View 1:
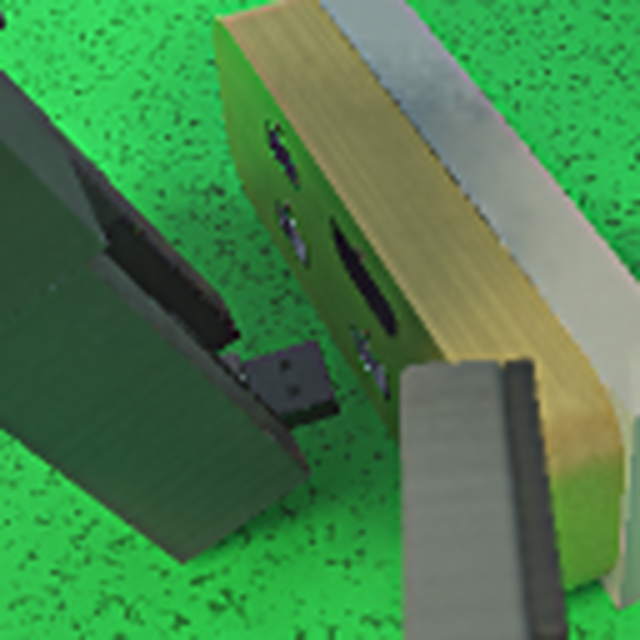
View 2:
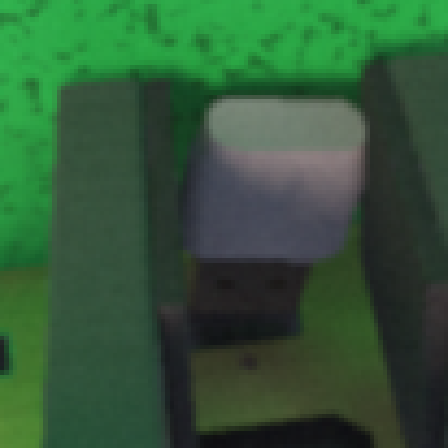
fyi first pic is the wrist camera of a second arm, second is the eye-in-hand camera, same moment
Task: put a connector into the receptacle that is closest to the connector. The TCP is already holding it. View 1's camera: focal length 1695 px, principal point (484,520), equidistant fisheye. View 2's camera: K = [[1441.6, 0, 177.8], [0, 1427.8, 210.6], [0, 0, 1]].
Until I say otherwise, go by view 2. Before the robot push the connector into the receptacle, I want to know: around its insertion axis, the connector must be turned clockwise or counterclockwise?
Counterclockwise
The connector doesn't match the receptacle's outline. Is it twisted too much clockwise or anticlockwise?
clockwise
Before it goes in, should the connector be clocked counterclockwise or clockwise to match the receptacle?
counterclockwise
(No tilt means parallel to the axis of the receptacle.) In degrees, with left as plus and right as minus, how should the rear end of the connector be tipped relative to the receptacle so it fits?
+8.2°
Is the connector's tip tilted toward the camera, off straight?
Yes.
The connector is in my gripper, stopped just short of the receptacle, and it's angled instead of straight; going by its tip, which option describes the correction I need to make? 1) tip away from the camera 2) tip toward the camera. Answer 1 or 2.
1
